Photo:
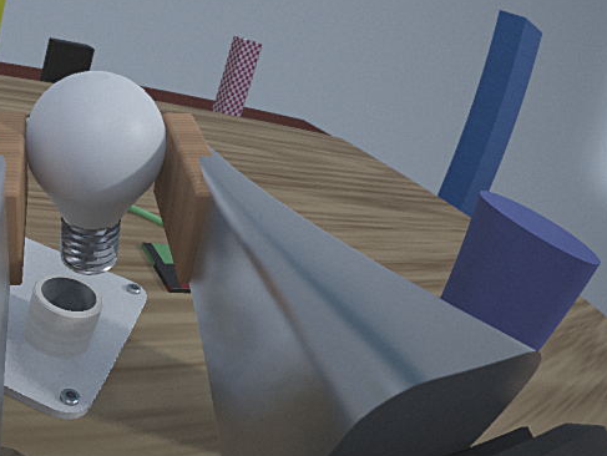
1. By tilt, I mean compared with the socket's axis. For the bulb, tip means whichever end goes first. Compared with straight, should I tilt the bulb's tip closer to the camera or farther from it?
Closer to the camera.

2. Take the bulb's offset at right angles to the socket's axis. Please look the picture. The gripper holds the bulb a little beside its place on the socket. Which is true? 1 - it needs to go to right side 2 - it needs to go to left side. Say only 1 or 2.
2

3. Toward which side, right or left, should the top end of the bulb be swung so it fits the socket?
right

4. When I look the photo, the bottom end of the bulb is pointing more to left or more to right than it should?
right

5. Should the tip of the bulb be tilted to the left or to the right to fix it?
The tip should be tilted to the left.

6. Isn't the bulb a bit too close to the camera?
Yes

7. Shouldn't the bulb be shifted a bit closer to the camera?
No
